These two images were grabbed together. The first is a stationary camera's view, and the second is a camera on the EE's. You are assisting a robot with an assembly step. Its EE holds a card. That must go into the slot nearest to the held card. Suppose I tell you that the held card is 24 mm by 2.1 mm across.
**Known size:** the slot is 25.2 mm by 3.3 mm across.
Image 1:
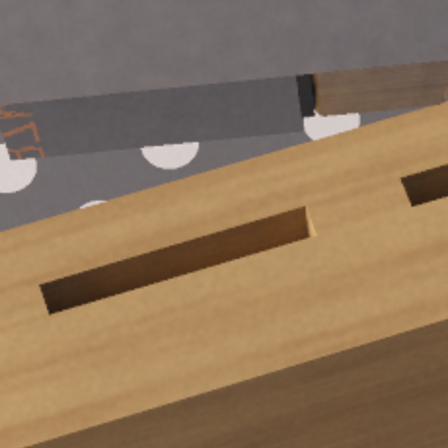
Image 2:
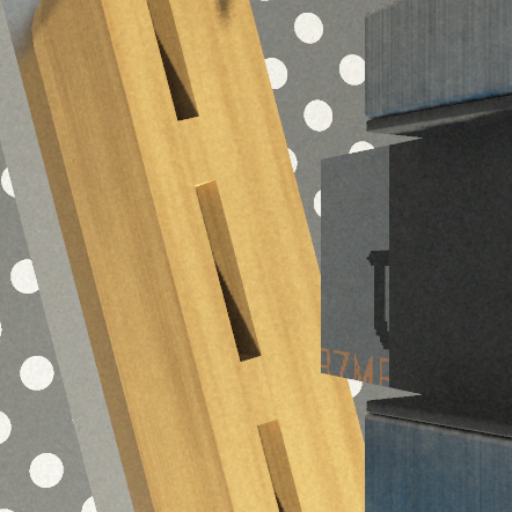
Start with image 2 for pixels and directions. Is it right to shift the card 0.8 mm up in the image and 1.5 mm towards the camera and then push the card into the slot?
No. Tilt the card's back end 3 degrees up in the image, pivoting on its leading end. Roll it 14 degrees counterclockwise, as seen from its back end. Then make that move, and guide it straight in.

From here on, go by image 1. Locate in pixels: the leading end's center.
(156, 136)

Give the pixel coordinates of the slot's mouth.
(178, 259)

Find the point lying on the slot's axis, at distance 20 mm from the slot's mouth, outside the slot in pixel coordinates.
(166, 141)

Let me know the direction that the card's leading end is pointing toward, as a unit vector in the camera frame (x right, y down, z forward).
[0.07, 0.41, 0.91]

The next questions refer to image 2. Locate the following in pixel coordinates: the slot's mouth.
(228, 270)

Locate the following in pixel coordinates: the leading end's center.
(328, 266)

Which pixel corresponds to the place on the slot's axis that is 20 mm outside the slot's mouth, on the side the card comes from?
(300, 262)

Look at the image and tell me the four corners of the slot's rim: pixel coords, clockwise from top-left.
(194, 185), (215, 179), (261, 355), (240, 362)

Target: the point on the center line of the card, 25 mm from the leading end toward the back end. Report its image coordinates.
(489, 266)

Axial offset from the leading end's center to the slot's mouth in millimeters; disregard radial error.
23.3 mm

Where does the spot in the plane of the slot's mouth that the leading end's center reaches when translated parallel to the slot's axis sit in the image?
(238, 275)

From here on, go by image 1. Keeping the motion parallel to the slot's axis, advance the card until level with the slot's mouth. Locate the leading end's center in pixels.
(172, 275)

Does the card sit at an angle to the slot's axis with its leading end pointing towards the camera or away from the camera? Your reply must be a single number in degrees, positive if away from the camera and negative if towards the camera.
1

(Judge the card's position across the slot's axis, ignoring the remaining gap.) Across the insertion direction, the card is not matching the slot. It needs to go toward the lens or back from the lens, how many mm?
Back from the lens, 1.5 mm.

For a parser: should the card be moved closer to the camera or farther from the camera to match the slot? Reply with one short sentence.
It should be moved farther from the camera.
